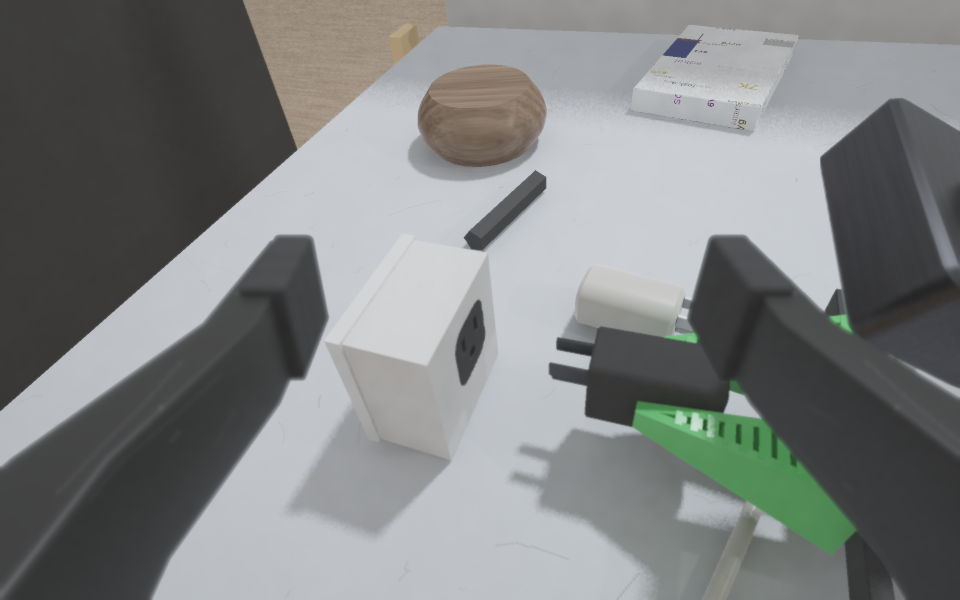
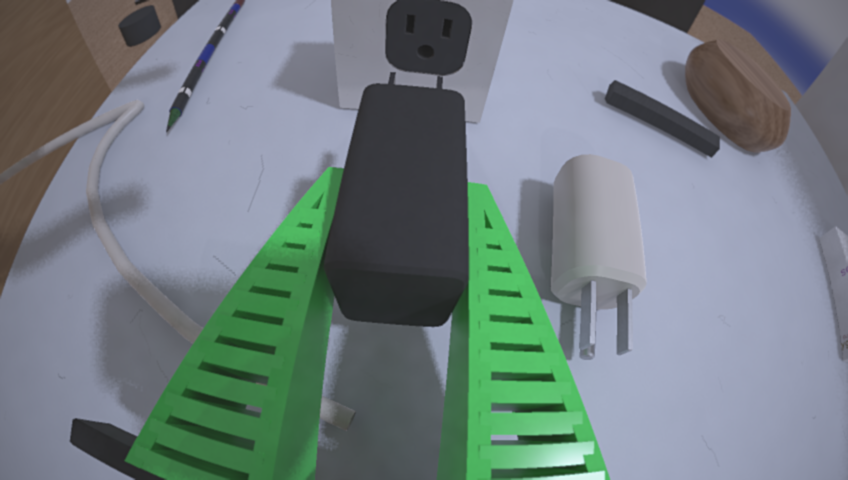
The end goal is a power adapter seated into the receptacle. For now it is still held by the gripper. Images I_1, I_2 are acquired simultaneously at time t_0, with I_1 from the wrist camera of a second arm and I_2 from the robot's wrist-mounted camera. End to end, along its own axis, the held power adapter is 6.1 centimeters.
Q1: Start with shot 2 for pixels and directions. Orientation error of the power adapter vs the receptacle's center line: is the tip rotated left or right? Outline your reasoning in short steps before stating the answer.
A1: Tip at [414, 96]
50 mm back along its center line: [399, 252]
If it were straight, that would be at [390, 252]
The difference has a component of 8.2 px right
At about 4.91 px/mm, that's 8.2 / 4.91 = 1.7 mm
Its rear end leans asin(1.7 / 50) = 2° that way, so its tip points left
So: Left
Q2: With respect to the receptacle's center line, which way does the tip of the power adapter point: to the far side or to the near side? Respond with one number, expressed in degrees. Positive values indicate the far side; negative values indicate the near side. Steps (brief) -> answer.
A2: If it were straight, the power adapter would be seen about 39° from end-on
It's seen about 38° from end-on
Its rear end leans 39 - 38 = 1° to the near side, so its tip points to the far side
So: 1
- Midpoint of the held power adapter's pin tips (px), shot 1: [552, 364]
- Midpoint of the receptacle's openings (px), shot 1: [471, 343]
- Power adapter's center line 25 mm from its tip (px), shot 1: [617, 377]
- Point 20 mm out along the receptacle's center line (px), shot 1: [517, 353]
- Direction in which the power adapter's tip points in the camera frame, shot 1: [-0.94, -0.16, 0.29]
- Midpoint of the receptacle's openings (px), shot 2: [426, 38]
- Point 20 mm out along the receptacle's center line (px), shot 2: [422, 68]
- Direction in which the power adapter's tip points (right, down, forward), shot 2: [0.04, -0.88, 0.48]
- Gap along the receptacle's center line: 34.5 mm
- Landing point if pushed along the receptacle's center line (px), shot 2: [424, 38]
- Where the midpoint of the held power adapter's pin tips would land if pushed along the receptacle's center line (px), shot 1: [470, 345]
